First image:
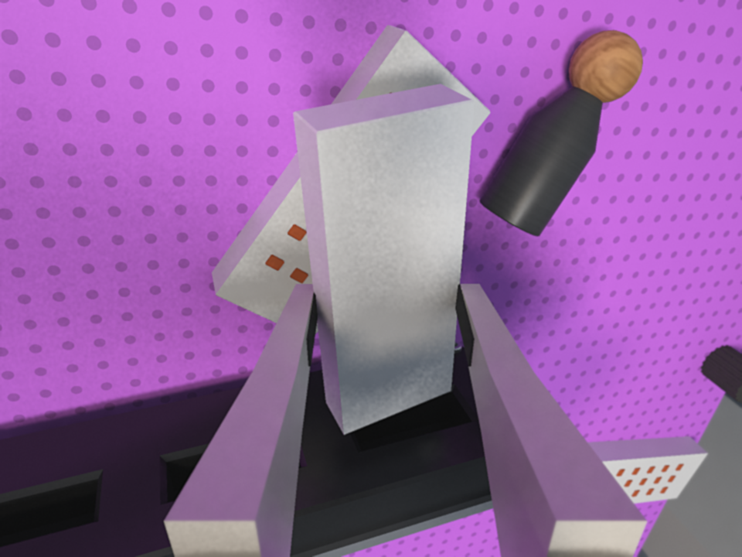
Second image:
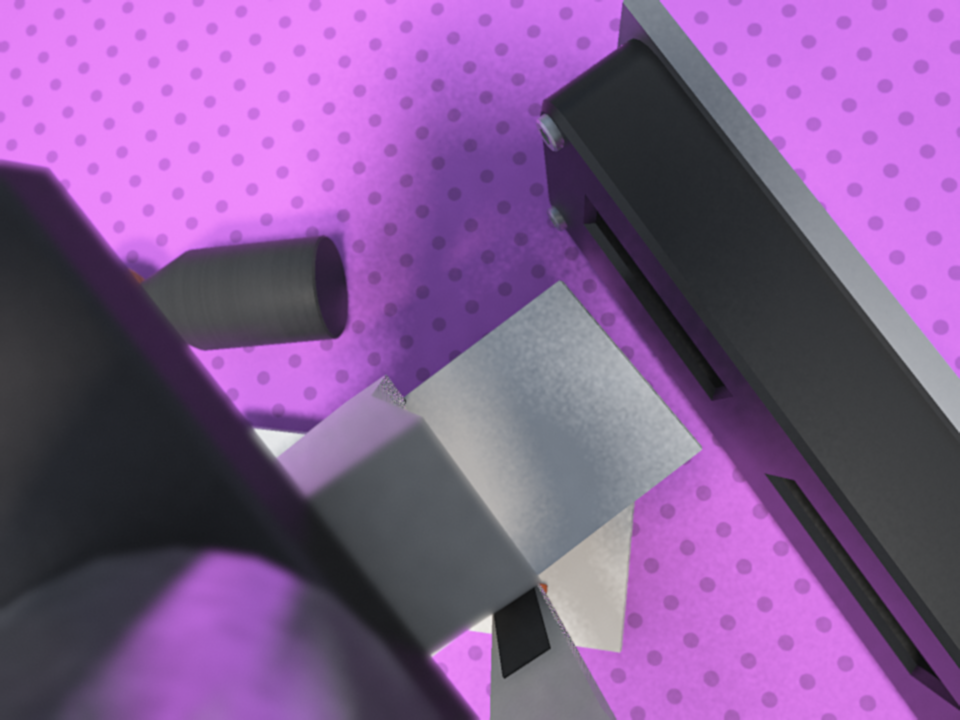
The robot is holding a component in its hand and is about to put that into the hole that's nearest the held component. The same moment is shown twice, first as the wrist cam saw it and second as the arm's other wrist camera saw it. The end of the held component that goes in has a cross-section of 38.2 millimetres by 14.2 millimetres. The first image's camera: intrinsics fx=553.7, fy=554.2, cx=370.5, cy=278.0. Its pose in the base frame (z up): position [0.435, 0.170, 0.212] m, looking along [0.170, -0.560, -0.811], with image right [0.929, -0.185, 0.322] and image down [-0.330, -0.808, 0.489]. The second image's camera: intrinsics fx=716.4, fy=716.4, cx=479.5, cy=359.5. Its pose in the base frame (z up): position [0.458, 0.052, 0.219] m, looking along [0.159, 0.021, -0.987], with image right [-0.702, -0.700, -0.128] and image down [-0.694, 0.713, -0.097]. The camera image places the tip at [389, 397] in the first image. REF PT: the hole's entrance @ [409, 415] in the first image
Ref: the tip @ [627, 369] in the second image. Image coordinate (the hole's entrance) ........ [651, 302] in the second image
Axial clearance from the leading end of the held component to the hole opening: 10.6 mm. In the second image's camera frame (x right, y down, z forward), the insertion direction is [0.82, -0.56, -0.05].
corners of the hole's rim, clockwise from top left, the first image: [347, 413], [452, 388], [472, 418], [361, 447]
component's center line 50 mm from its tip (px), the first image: [387, 272]
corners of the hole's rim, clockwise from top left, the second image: [590, 204], [725, 388], [708, 393], [588, 228]
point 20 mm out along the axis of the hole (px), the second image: [560, 363]
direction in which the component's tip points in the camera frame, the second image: [0.80, -0.60, 0.03]
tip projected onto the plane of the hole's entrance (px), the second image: [675, 336]
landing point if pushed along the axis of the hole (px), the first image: [388, 420]
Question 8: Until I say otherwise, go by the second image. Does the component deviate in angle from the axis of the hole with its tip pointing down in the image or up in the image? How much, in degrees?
up, 3°
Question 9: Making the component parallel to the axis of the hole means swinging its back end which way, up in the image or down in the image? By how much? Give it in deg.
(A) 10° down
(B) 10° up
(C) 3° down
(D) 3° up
D
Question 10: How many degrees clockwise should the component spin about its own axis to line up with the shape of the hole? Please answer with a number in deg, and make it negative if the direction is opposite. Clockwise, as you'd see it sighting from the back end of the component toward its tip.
7
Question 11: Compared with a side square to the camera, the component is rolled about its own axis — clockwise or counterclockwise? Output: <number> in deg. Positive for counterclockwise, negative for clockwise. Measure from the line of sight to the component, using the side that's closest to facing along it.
8
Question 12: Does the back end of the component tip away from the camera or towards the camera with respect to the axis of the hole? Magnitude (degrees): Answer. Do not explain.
towards, 5°
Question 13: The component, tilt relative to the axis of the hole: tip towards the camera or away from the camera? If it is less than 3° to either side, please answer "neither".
away
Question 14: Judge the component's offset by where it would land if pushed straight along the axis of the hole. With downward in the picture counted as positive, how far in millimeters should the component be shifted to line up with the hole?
-8 mm
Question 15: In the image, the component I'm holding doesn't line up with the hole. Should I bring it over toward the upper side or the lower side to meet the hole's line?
upper
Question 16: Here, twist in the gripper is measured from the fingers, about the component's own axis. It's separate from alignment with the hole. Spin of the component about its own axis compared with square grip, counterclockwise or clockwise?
counterclockwise
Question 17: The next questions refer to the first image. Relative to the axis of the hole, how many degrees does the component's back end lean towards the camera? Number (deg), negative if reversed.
5
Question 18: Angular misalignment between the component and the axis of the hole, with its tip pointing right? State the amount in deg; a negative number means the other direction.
1
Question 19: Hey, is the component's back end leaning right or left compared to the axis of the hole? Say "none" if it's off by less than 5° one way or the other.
none
